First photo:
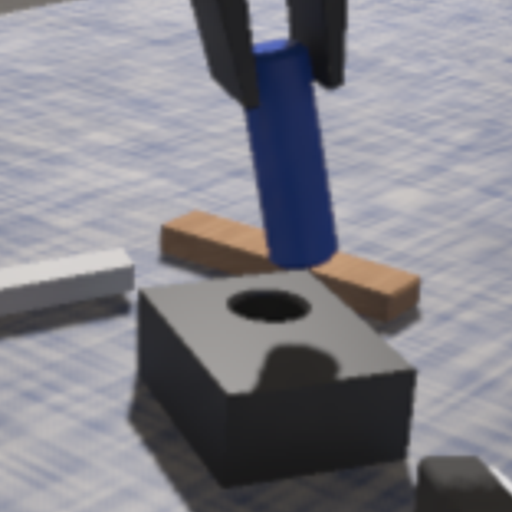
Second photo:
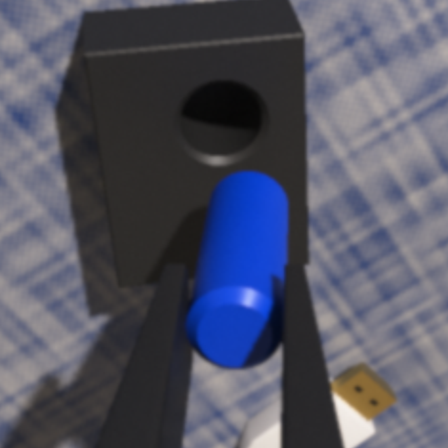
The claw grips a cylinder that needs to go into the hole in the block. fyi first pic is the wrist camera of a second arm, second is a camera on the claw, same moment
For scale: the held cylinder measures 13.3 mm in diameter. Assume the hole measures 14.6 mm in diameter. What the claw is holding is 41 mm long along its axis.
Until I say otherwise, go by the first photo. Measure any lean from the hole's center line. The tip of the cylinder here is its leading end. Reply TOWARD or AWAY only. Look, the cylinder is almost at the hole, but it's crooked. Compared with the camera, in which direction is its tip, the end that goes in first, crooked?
TOWARD
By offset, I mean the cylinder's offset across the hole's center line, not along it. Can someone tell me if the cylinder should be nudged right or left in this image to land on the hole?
It should be nudged left.
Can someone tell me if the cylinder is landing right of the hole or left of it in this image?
It's landing right of it.
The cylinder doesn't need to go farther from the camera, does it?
Yes, it does.
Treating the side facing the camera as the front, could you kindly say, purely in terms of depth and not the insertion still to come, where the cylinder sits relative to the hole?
In front of it
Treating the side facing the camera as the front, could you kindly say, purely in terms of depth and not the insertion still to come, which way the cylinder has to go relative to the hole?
Toward the back
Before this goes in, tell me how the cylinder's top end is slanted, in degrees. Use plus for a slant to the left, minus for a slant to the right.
+12°
